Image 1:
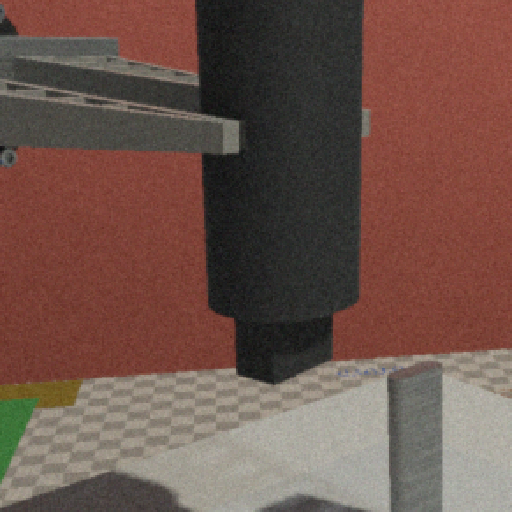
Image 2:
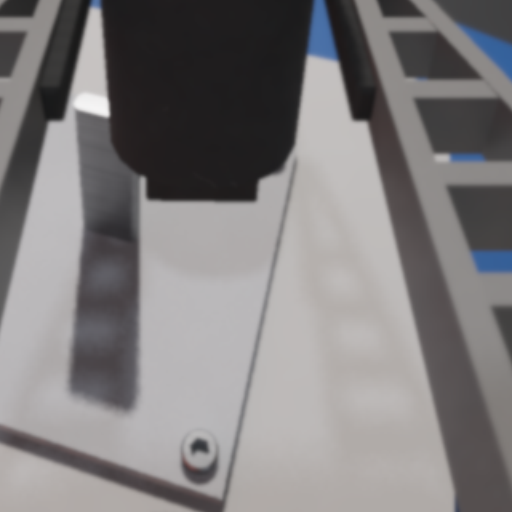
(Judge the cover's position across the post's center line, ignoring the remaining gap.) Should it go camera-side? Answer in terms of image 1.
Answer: No.

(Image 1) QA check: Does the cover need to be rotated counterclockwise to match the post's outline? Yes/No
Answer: No

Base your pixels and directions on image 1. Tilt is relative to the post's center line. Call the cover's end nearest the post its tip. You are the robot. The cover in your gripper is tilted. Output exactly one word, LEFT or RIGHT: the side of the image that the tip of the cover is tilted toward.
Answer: LEFT

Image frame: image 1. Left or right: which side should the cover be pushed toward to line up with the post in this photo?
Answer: right

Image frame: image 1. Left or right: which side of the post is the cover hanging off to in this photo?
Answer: left
